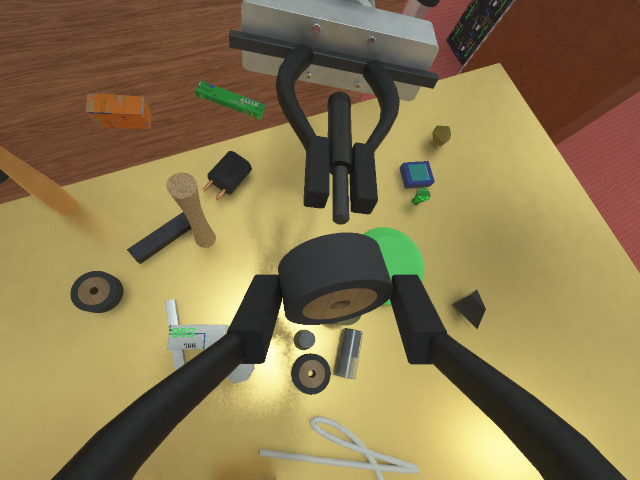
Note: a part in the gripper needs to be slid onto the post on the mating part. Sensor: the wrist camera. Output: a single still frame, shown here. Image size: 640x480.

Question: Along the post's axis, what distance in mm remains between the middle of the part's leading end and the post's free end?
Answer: 22 mm

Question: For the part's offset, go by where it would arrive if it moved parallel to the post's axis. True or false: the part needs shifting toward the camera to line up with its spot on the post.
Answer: False

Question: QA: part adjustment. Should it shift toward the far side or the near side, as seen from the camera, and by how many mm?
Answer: Far side, 5 mm

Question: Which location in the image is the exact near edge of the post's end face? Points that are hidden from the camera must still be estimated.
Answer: (340, 218)

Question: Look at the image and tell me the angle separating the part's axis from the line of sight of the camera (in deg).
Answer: 63°

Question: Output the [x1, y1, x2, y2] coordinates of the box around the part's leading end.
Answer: [277, 231, 378, 283]

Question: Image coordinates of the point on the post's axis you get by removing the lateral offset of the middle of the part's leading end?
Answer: (341, 265)

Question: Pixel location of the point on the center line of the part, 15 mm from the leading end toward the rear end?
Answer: (337, 294)

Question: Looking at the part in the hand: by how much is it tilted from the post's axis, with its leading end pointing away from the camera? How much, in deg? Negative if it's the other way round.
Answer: 1

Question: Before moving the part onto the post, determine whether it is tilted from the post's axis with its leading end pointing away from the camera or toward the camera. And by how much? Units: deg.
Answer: Away, 1°

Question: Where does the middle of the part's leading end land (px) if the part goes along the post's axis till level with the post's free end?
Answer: (329, 215)

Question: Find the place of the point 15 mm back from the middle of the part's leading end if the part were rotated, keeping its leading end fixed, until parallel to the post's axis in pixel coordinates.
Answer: (328, 295)

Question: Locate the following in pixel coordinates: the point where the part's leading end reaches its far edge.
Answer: (330, 281)

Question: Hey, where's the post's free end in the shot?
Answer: (340, 221)

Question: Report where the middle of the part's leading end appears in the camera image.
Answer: (329, 260)
